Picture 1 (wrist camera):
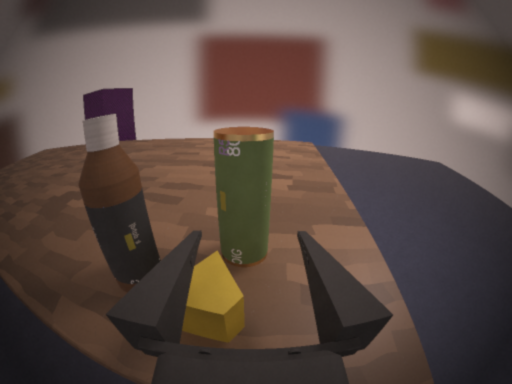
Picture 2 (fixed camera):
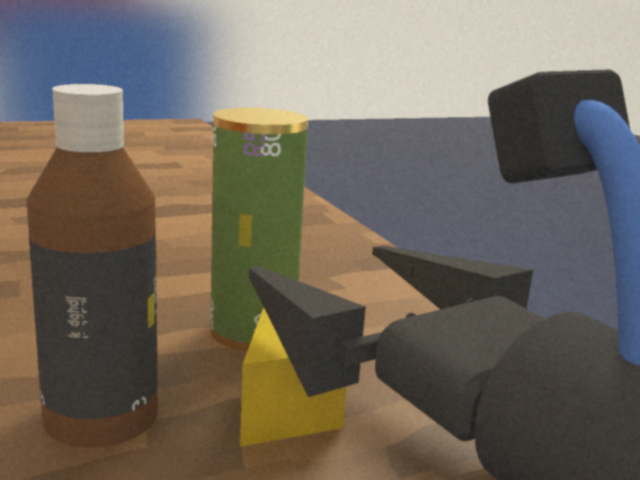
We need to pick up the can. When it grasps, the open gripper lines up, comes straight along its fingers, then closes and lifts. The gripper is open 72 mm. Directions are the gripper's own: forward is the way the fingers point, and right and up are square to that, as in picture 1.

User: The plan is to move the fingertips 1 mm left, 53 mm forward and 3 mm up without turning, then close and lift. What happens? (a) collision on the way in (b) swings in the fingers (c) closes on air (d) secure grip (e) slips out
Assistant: d
